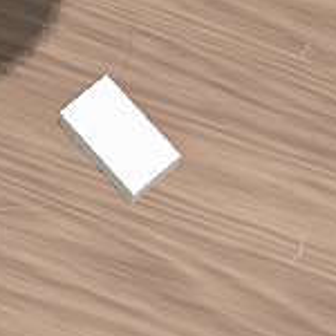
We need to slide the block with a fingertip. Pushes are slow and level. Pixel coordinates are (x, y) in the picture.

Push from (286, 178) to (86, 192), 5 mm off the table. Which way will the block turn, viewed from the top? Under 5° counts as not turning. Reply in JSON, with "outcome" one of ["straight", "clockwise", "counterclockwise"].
{"outcome": "clockwise"}
